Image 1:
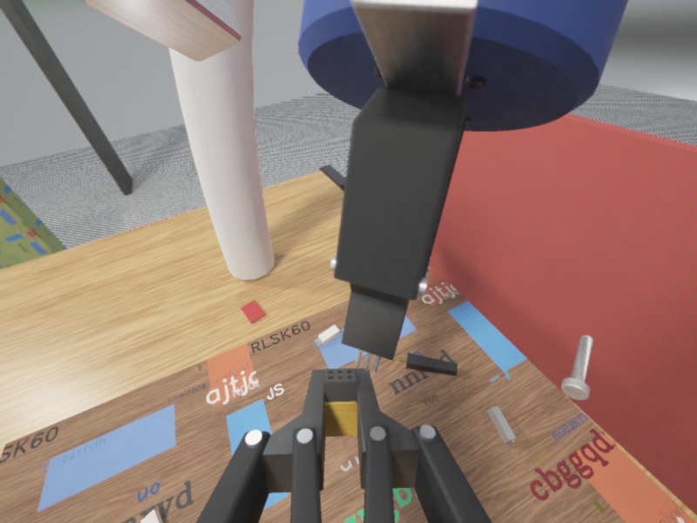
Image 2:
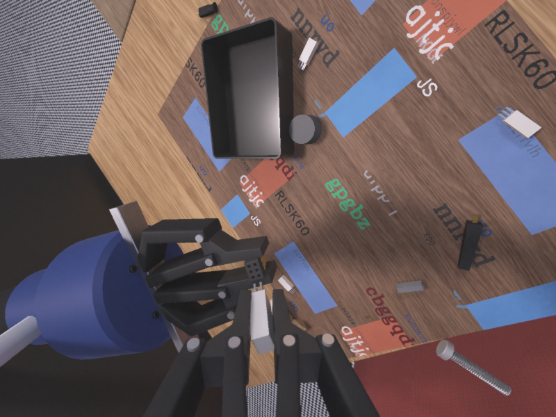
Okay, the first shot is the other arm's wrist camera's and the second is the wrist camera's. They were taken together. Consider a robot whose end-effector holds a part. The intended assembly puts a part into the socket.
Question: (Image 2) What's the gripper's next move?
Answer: Tilt the part's tail end 9° left and 12° closer to the camera, pivoting on its leading end. Move the part 4.3 mm left and 8.2 mm closer to the camera. Then push it straight in.
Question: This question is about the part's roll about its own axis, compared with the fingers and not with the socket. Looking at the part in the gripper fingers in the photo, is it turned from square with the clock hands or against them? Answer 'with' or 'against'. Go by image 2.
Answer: against
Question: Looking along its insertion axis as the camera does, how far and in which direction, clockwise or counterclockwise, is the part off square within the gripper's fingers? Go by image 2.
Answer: It's 17° counterclockwise off square in the fingers.
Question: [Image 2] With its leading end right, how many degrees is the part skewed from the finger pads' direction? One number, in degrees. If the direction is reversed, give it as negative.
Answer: -4
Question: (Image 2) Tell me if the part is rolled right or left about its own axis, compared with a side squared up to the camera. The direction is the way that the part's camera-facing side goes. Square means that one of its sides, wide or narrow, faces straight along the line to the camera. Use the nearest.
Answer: Left
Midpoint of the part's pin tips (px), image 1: (365, 367)
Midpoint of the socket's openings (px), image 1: (340, 374)
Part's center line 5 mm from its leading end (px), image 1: (369, 355)
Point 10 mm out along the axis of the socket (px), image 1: (340, 349)
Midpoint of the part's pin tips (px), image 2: (259, 287)
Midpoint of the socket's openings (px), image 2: (254, 271)
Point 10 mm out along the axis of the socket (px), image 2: (252, 280)
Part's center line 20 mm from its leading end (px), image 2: (261, 318)
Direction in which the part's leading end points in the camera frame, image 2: [-0.12, -0.45, 0.89]
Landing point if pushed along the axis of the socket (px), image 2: (259, 285)
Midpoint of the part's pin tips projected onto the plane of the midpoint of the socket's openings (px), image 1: (365, 373)
